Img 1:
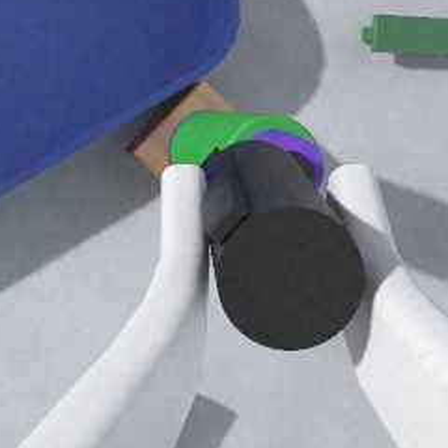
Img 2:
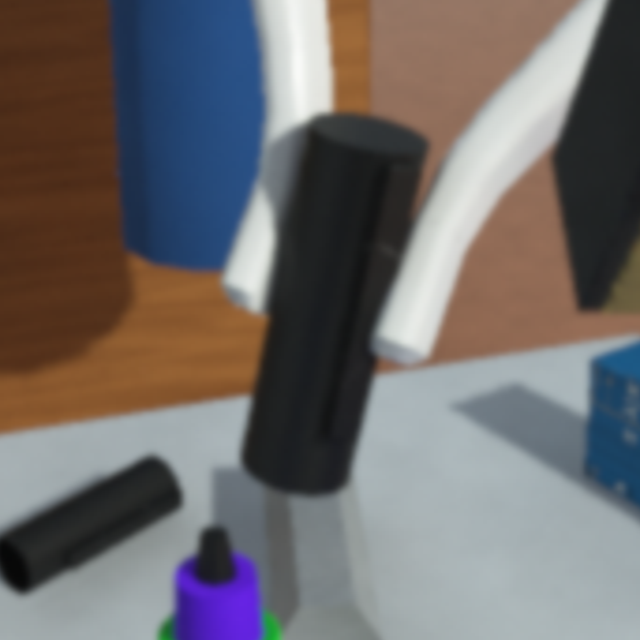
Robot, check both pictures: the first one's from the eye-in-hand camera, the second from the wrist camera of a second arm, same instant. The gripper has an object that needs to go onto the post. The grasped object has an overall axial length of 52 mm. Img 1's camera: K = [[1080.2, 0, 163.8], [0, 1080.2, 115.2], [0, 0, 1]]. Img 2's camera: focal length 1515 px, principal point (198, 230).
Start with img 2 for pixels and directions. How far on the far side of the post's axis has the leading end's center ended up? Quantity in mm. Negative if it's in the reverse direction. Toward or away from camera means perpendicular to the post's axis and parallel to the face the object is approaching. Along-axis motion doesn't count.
-3.8

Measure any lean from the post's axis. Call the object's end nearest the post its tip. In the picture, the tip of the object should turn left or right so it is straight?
right

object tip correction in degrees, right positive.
12
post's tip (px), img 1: (303, 172)
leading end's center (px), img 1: (252, 190)
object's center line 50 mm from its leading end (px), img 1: (289, 275)
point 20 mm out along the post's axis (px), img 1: (344, 182)
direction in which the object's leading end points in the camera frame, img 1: [0.00, -0.12, 0.99]
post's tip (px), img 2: (213, 532)
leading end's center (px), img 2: (294, 467)
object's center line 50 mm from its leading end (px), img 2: (366, 142)
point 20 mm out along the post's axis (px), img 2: (208, 414)
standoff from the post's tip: 13.0 mm
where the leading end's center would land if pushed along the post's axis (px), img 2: (296, 544)
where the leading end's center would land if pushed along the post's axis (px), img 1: (232, 183)

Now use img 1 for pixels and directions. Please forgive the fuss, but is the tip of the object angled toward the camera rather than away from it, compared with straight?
No

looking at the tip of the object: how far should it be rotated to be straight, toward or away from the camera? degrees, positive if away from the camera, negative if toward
-9°

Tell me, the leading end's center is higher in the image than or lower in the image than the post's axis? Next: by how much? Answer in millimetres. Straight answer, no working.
lower, 5.0 mm

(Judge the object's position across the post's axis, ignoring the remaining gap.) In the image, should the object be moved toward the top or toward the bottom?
Top
